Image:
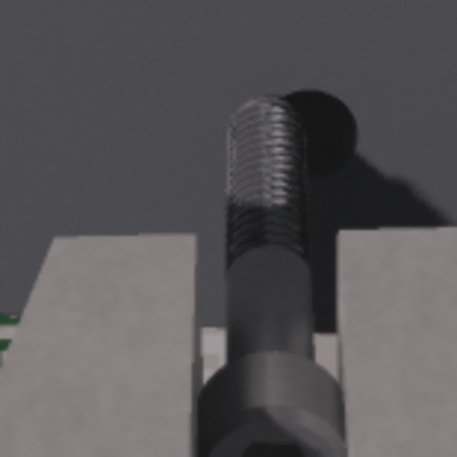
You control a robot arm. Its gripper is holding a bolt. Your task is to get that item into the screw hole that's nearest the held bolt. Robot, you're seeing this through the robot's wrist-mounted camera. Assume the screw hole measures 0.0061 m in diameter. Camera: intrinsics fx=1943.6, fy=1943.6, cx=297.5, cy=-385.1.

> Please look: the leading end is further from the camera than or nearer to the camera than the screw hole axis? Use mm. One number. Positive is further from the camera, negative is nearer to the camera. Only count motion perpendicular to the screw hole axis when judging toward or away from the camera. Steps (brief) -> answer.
Leading end at (266, 127), screw hole at (310, 134)
Gap along the axis ≈ 0.6 mm
Pushed straight in, it lands at (266, 123)
Its miss has a component of 3.7 px nearer to the camera
Scale that way ≈ 14.62 px/mm
Offset = 3.7 / 14.62 = 0.3 mm
Answer: -0.3
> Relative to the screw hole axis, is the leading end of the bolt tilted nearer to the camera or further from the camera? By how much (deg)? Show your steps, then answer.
If it were straight, the bolt would be seen about 26° from end-on
It's seen about 36° from end-on
Its tail end leans 36 - 26 = 10° further from the camera, so its leading end points nearer to the camera
Answer: nearer, 10 degrees
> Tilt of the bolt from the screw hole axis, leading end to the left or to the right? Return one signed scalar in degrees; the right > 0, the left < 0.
-7
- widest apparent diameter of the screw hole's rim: 95 px
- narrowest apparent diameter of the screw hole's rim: 88 px
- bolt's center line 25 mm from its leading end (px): (271, 427)
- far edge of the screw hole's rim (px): (303, 177)
